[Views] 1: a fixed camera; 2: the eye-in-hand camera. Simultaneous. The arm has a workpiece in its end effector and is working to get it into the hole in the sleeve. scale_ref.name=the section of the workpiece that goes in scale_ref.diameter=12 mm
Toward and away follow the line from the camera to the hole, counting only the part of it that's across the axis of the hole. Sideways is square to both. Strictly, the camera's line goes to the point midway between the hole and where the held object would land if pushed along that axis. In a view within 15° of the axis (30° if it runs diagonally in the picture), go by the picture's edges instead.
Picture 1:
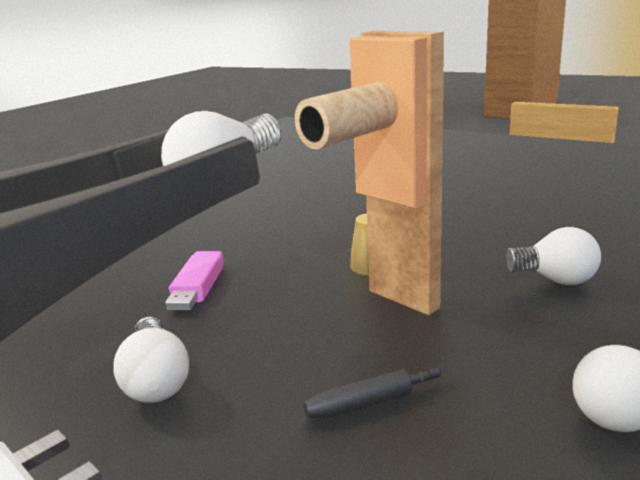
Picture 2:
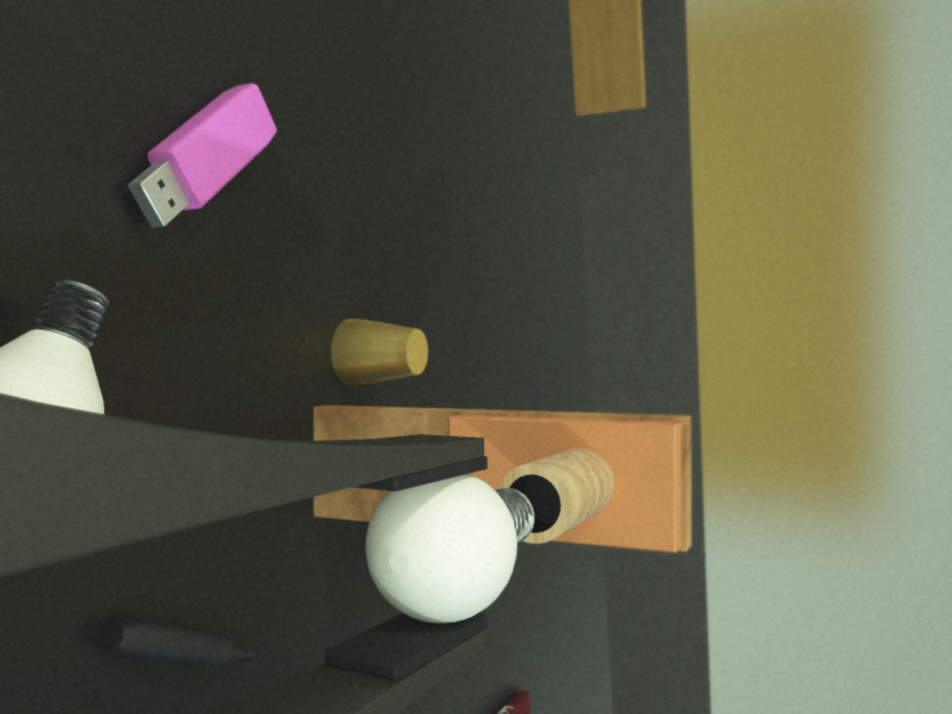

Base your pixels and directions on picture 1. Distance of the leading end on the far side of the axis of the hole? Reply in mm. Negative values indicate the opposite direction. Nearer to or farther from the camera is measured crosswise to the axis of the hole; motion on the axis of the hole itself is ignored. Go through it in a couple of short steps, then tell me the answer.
Picture 1: leading end at (270, 129), hole at (311, 124)
Picture 2: leading end at (510, 514), hole at (532, 503)
Let g be the gap along the axis, d the offset away from picture 1's camera, and s the offset downward in picture 1
s ≈ -1.9 mm
In picture 1 it looks 14.1 mm out along the axis: 0.76 g + 0.65 d = 14.1
In picture 2 it looks 0.1 mm across the axis (down is positive): -0.98 d - 0.19 s = 0.1
Solving: g = 18.3 mm, d = 0.3 mm
Answer: 0.3
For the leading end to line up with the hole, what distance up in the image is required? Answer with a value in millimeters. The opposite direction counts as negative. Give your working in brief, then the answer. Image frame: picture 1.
Leading end at (270, 129), hole at (311, 124)
Gap along the axis ≈ 18.4 mm
Pushed straight in, it lands at (309, 119)
Its miss has a component of 5.2 px up in the image
Scale that way ≈ 2.79 px/mm
Offset = 5.2 / 2.79 = 1.9 mm
Answer: -1.9
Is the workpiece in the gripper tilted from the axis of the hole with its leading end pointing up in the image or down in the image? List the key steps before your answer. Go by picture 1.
Leading end at (270, 129)
10 mm back along its center line: (248, 138)
If it were straight, that would be at (247, 135)
The difference has a component of 2.7 px down in the image
At about 3.02 px/mm, that's 2.7 / 3.02 = 0.9 mm
Its tail end leans asin(0.9 / 10) = 5° that way, so its leading end points up in the image
Answer: up
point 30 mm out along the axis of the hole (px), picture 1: (245, 142)
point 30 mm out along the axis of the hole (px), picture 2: (480, 528)
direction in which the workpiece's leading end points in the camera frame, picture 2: [0.49, -0.03, 0.87]
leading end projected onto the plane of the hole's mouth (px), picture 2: (539, 501)
